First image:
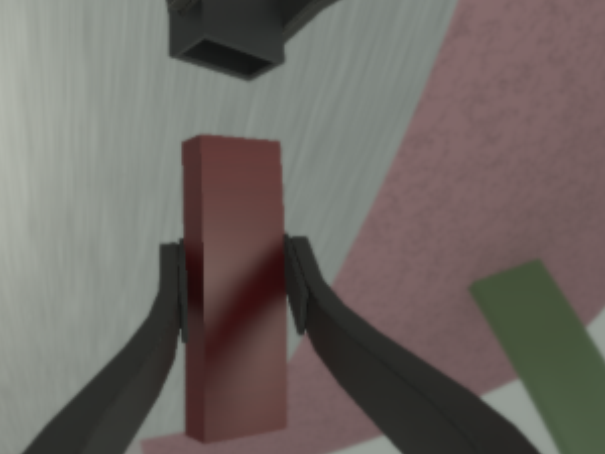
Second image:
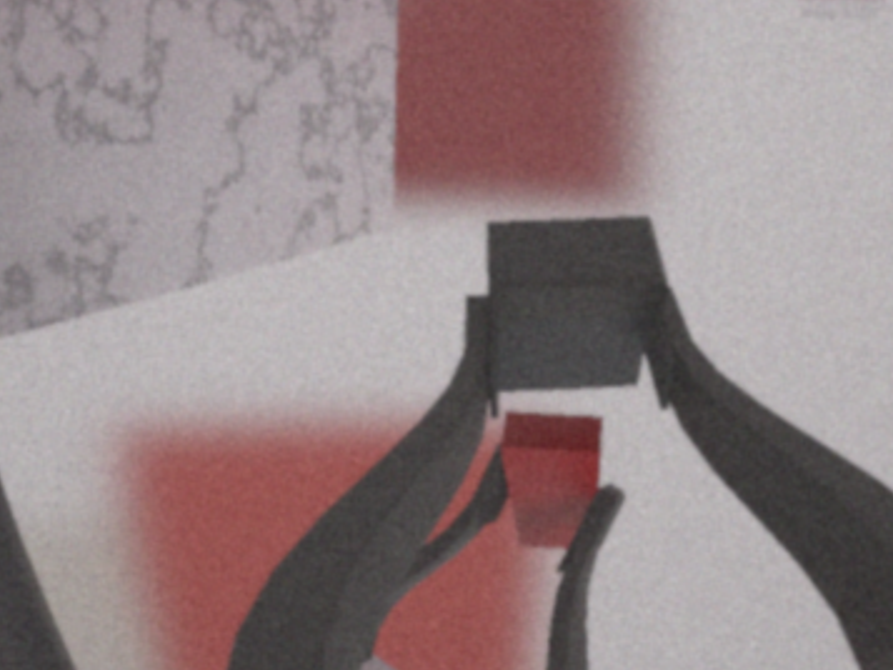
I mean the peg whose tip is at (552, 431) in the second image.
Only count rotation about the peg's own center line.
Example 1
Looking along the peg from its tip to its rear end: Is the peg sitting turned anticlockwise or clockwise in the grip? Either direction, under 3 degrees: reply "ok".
anticlockwise
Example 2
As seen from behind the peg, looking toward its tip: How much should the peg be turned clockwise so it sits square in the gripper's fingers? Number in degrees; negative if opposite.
-27
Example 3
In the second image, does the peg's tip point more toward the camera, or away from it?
toward
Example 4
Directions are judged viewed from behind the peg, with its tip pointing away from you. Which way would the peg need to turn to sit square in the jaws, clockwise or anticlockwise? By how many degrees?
anticlockwise, 27 degrees
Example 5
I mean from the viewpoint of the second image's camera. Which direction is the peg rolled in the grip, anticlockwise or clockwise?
anticlockwise
